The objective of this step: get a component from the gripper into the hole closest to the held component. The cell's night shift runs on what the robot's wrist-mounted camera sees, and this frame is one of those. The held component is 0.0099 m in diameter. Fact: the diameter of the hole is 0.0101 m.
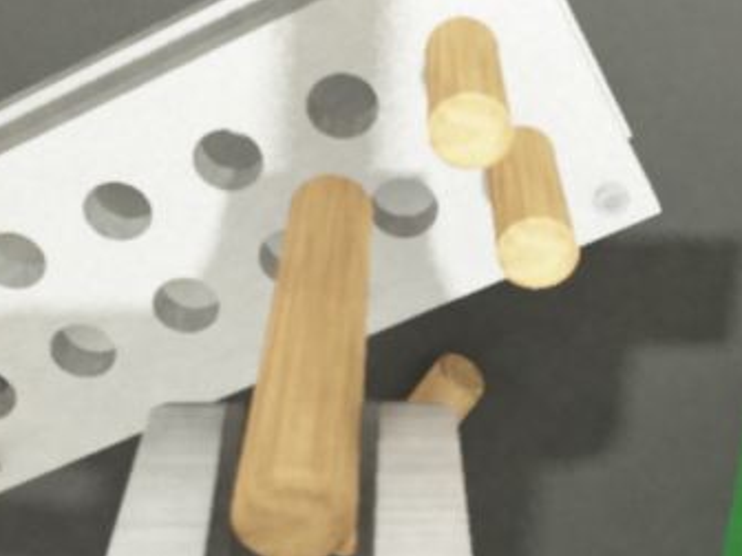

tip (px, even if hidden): (331, 206)
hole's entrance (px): (342, 106)
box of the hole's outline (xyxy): [305, 73, 379, 139]
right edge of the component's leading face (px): (364, 210)
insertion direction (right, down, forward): [-0.01, -0.38, 0.93]
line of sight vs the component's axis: 32.0°
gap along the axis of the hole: 21.0 mm
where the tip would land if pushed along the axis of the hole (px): (343, 125)
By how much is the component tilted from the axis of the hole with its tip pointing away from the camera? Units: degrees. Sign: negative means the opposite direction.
+0.1
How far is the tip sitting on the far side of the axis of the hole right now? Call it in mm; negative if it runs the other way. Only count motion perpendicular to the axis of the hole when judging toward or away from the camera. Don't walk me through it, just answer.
+2.8
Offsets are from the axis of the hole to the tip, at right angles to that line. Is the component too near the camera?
No
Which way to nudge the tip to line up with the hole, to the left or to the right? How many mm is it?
left, 0.4 mm
